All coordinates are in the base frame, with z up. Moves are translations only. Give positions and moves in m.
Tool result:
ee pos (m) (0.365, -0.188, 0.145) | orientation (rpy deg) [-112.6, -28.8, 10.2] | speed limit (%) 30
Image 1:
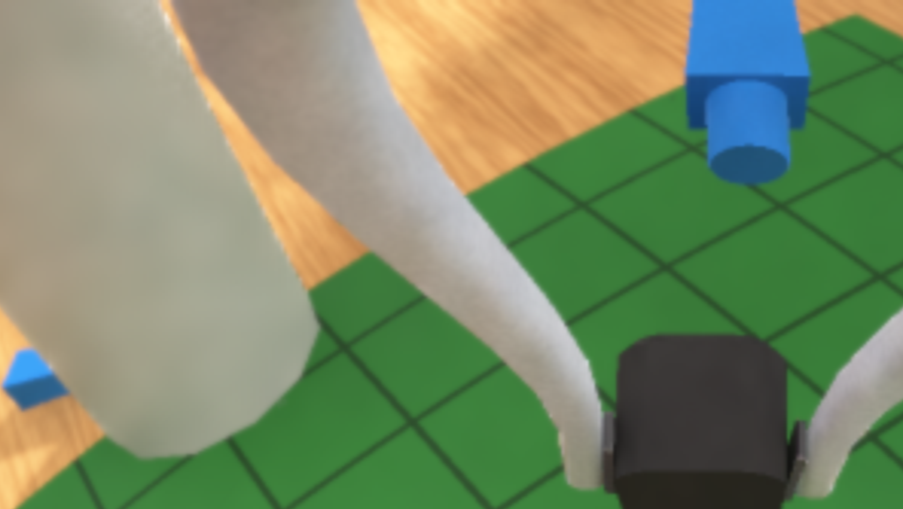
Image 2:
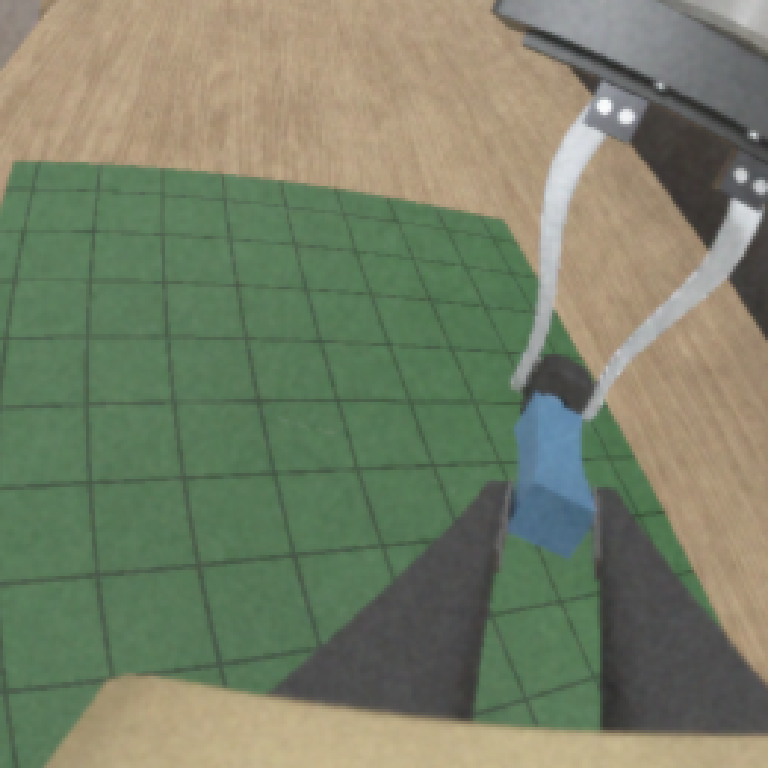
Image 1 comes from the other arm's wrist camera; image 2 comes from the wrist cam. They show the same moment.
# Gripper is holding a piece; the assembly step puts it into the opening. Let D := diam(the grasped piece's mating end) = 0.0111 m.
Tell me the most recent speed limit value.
30%
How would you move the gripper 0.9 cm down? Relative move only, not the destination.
(0.000, 0.000, -0.009)
